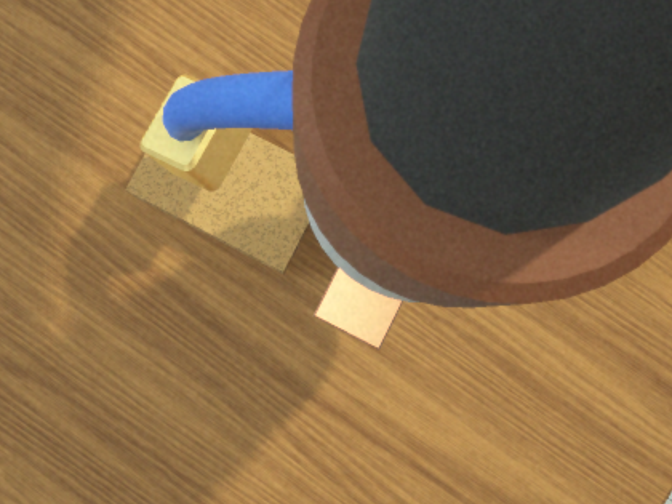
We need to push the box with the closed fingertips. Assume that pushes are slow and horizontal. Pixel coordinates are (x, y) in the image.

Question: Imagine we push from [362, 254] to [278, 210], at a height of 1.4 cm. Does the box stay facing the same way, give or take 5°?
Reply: Yes.
